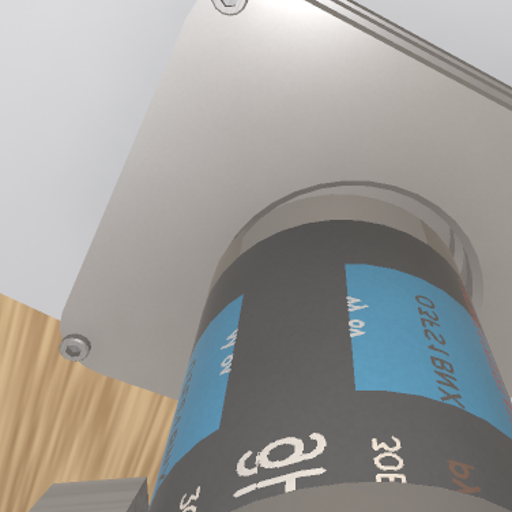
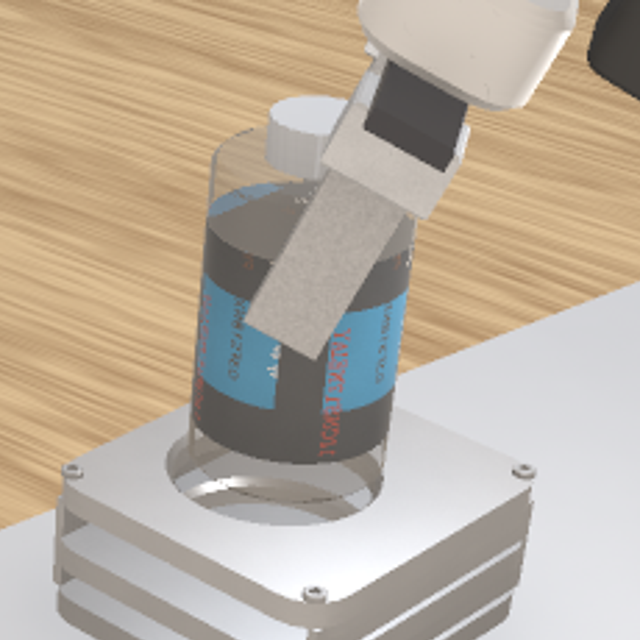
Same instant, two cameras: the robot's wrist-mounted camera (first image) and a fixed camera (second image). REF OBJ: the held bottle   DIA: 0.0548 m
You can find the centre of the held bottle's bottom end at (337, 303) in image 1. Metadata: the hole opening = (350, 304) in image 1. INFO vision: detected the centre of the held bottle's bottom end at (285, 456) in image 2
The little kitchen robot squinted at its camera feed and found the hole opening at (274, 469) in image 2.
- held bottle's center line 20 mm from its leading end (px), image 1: (340, 365)
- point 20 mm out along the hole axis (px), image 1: (355, 363)
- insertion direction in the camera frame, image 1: [-0.07, -0.41, 0.91]
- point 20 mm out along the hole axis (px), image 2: (281, 405)
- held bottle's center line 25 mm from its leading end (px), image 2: (294, 376)
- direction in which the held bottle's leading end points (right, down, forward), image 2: [-0.04, 0.83, 0.56]
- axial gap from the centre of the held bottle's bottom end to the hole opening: 2.9 mm
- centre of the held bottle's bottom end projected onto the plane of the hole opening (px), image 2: (284, 465)
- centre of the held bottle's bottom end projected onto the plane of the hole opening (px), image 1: (336, 296)
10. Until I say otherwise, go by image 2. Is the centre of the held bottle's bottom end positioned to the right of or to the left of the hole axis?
right
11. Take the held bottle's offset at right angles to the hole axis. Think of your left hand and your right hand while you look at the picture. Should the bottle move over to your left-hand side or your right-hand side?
It should move over to the left-hand side.
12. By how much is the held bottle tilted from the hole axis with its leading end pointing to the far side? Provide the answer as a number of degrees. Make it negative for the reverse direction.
0
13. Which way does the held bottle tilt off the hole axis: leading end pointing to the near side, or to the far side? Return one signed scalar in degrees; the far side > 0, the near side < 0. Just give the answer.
0
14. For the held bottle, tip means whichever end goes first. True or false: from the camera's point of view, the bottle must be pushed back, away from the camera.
False
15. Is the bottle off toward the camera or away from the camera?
away from the camera
